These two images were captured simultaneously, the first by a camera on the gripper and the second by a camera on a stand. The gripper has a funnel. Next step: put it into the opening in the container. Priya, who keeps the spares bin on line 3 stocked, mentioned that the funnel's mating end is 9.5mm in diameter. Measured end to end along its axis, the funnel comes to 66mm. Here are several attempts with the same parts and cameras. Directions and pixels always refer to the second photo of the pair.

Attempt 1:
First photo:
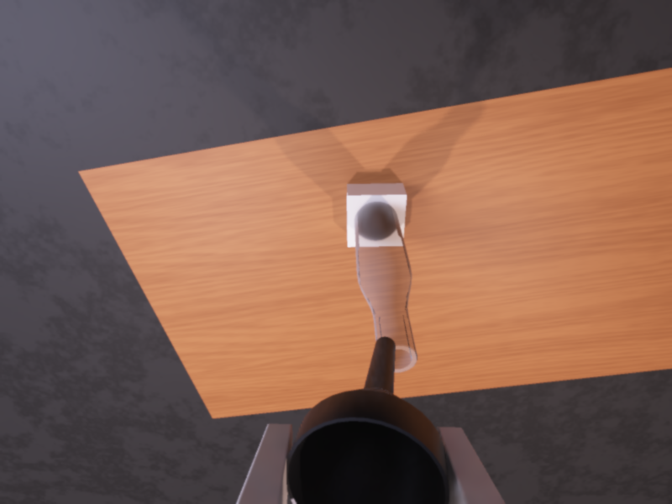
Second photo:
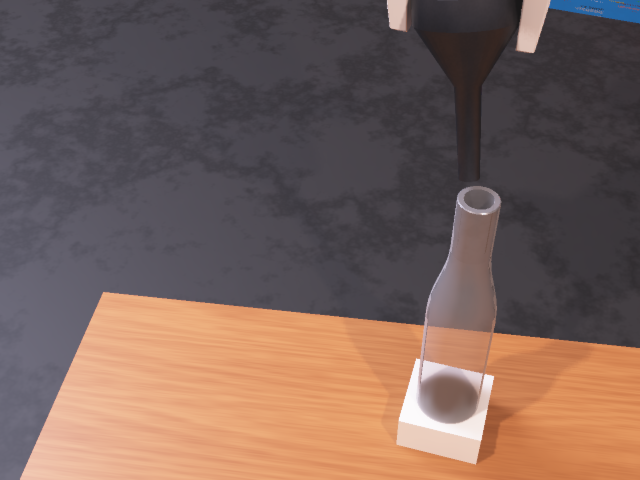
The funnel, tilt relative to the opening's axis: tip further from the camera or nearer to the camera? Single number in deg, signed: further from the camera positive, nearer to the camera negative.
-17.1
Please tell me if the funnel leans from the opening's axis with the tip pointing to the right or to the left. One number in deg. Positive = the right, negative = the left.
8.6
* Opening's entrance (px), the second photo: [479, 199]

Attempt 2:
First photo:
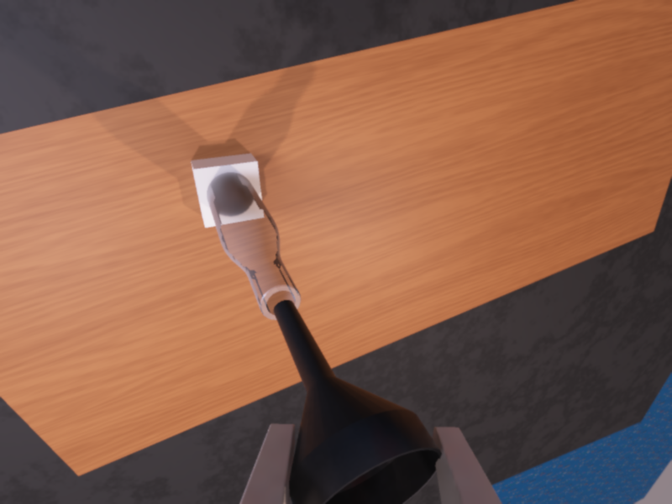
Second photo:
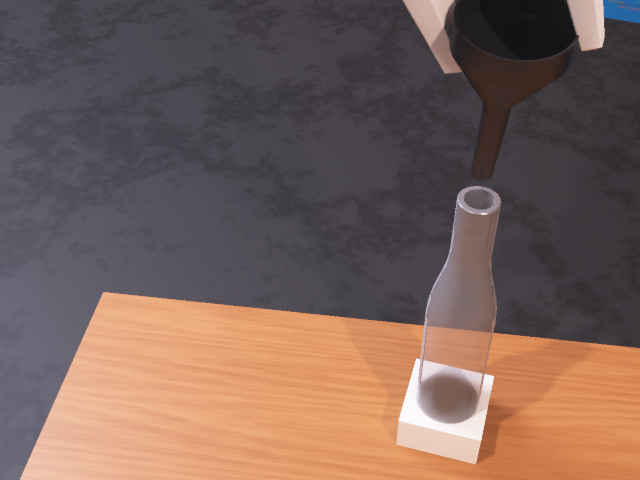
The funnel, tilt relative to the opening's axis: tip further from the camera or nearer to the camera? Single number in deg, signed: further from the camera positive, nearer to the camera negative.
9.0
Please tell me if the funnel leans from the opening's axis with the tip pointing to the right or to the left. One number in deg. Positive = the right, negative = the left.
-2.7
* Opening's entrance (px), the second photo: [479, 199]

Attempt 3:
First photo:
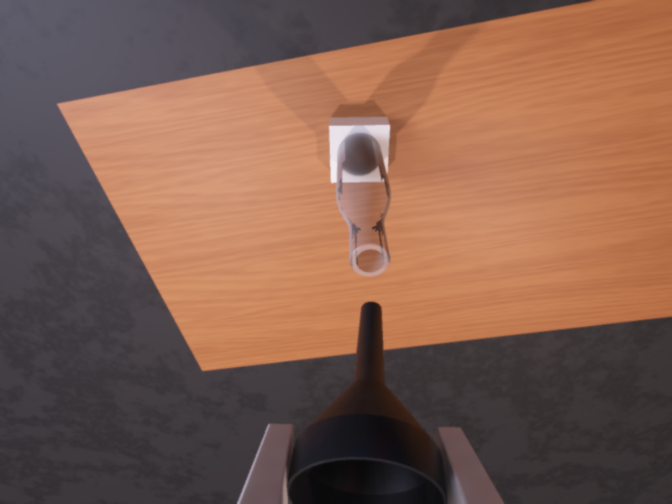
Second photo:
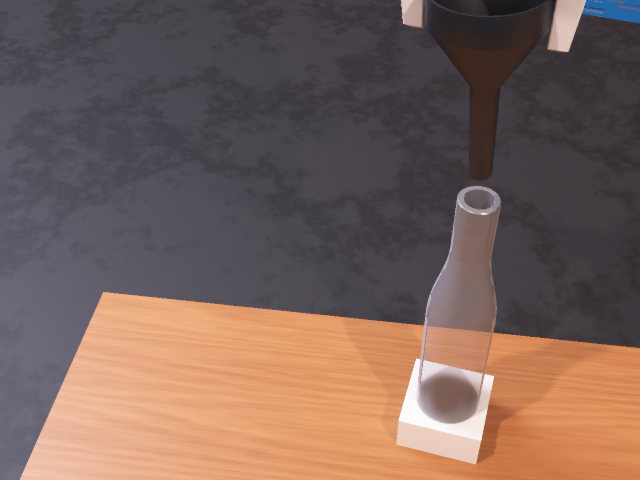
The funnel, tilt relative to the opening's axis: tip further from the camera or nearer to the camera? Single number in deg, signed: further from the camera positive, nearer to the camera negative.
-0.5
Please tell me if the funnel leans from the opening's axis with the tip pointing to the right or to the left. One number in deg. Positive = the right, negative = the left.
4.7
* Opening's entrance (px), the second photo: [479, 199]

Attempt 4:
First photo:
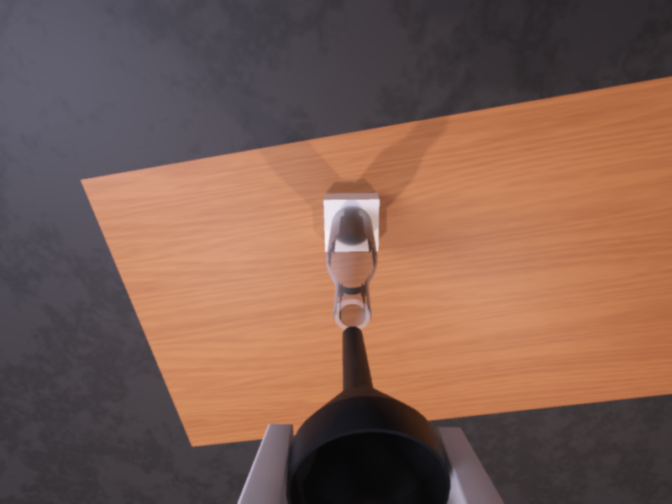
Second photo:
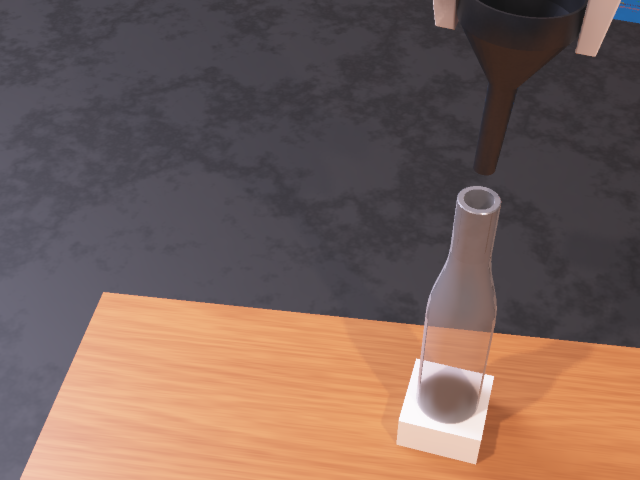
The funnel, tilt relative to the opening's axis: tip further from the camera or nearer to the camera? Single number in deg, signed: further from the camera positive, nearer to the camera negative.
-1.5
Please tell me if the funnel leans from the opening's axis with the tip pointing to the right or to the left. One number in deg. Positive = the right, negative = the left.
-3.0
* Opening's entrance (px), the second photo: [479, 199]
